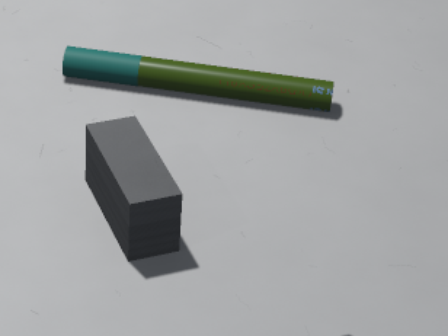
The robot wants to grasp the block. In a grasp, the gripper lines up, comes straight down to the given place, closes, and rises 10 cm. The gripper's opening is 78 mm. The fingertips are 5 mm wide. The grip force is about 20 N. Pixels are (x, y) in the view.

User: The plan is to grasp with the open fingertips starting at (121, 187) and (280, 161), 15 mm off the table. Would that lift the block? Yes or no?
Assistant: No
